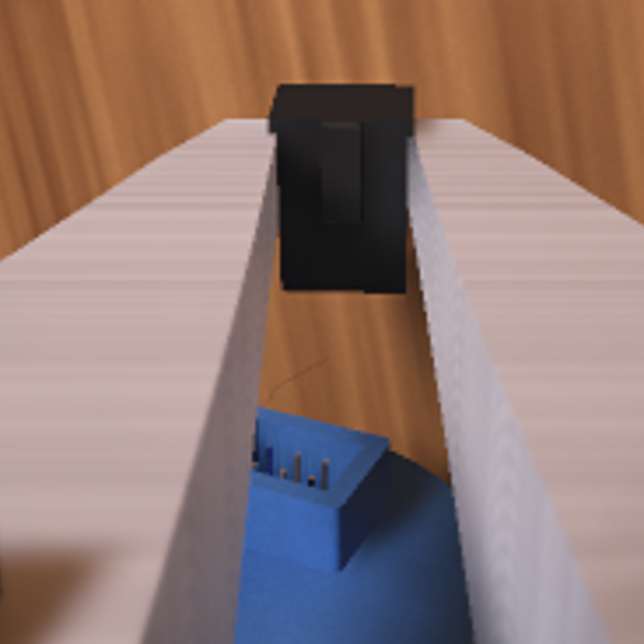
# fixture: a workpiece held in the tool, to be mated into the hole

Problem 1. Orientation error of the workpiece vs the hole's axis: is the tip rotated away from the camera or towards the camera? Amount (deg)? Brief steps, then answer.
Tip at (345, 271)
20 mm back along its center line: (344, 129)
If it were straight, that would be at (346, 122)
The difference has a component of 5.7 px towards the camera
At about 2.23 px/mm, that's 5.7 / 2.23 = 2.6 mm
Its tail end leans asin(2.6 / 20) = 7° that way, so its tip points away from the camera
Answer: 7 degrees away
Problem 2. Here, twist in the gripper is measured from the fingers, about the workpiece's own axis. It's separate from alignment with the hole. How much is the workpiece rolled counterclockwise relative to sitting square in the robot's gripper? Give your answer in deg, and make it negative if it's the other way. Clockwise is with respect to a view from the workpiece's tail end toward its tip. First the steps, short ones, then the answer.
Across its tip, its midline runs from (285, 270) to (406, 272)
Square in the fingers, that would run from (285, 272) to (406, 270)
So it's rolled about 4° clockwise
Answer: -4
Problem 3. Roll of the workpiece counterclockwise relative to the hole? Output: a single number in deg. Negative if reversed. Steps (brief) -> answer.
Across its tip, its midline runs from (285, 270) to (406, 272)
Matched to the hole, that would run from (291, 259) to (401, 284)
So it's rolled about 21° counterclockwise
Answer: +21
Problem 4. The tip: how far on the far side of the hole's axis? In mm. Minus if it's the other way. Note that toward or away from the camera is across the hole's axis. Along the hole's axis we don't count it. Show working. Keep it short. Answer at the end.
Tip at (345, 271), hole at (290, 452)
Gap along the axis ≈ 23.7 mm
Pushed straight in, it lands at (345, 432)
Its miss has a component of 19.6 px away from the camera
Scale that way ≈ 4.03 px/mm
Offset = 19.6 / 4.03 = 4.9 mm
Answer: +4.9
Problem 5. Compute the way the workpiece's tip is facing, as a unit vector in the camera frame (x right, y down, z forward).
[0.01, 0.90, 0.44]
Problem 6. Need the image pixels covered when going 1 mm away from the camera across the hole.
4.2
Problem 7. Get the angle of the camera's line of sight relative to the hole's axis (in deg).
58
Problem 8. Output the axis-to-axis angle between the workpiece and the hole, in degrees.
7
